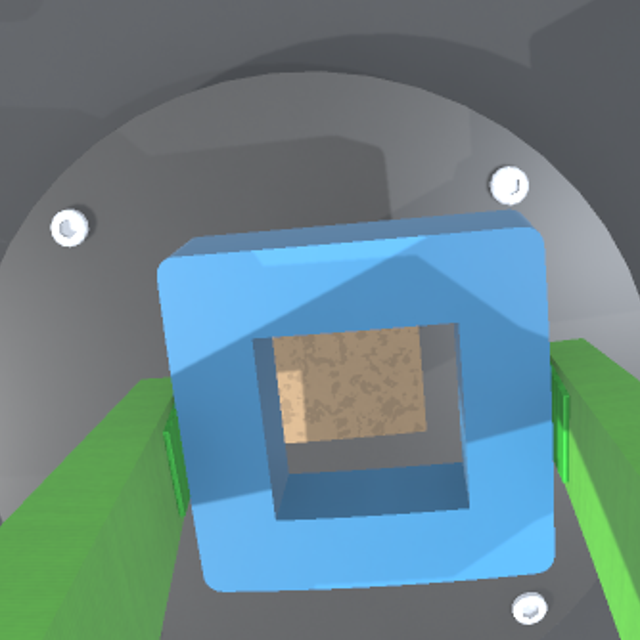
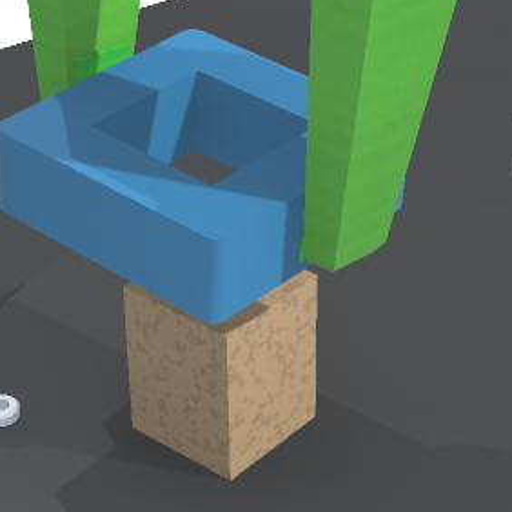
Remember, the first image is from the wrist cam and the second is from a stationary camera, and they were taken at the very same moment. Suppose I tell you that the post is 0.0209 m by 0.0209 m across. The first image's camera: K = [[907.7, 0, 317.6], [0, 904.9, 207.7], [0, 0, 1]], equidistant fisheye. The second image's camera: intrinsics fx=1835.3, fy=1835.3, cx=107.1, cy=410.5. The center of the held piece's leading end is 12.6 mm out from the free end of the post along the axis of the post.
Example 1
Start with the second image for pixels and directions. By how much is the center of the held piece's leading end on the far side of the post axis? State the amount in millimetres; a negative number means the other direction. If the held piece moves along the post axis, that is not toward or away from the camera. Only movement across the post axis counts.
+1.1

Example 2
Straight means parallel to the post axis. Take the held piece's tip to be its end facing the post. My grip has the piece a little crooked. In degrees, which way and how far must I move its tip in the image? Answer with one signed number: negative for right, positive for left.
-4°

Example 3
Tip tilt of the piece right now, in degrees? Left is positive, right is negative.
+4°

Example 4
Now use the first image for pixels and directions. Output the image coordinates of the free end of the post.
[348, 370]

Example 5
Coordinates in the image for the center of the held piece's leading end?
[367, 387]

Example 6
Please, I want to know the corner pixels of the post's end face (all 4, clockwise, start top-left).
[268, 306], [415, 292], [426, 431], [284, 443]

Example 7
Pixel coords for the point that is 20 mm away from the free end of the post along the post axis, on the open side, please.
[348, 414]

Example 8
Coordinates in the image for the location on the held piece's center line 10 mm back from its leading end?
[365, 415]

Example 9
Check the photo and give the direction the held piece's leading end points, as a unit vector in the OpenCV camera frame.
[0.09, -0.14, 0.99]

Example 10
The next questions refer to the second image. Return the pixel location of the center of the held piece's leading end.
[200, 206]

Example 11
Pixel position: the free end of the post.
[219, 280]

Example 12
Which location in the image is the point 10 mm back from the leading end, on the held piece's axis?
[203, 148]

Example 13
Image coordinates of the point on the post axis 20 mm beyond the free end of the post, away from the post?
[216, 166]

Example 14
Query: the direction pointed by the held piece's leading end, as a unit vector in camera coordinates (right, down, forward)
[-0.01, 0.78, 0.63]

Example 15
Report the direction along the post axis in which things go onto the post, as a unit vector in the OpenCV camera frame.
[0.06, 0.79, 0.61]

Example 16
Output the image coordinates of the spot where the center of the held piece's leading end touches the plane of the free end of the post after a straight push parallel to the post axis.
[203, 277]

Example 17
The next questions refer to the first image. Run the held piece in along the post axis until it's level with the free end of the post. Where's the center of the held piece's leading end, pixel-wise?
[366, 362]
